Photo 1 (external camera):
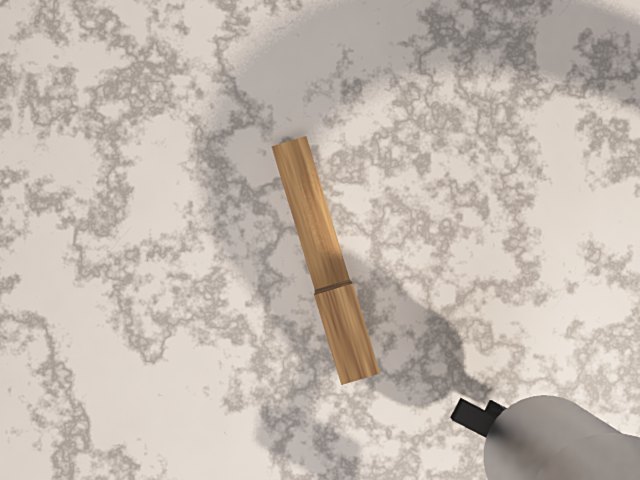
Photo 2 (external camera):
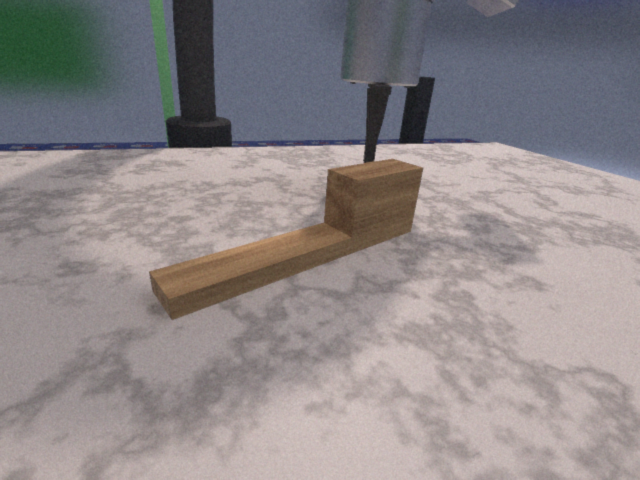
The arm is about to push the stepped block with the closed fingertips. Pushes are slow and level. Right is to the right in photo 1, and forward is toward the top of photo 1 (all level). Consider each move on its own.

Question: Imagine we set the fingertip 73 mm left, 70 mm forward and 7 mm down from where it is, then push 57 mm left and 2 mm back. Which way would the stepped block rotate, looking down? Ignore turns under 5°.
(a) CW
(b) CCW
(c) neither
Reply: a

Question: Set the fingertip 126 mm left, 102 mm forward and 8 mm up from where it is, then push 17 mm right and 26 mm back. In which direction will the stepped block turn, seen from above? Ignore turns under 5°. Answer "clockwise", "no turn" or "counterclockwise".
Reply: no turn

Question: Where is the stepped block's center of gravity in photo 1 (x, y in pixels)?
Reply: (334, 292)

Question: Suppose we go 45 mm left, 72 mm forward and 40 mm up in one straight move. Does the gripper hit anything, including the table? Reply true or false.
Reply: false

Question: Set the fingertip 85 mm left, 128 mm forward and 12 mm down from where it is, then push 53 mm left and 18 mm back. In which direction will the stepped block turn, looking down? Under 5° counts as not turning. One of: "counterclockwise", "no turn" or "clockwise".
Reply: counterclockwise

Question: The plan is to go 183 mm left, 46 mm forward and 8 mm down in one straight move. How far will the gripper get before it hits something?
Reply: About 79 mm

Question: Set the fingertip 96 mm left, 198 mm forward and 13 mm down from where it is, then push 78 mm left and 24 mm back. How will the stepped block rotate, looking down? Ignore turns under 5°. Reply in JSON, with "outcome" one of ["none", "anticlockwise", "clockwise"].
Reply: {"outcome": "anticlockwise"}

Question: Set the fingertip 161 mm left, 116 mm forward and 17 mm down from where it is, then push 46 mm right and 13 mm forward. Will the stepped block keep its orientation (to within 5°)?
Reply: No.

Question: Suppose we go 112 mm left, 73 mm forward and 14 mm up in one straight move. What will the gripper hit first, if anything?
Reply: The stepped block
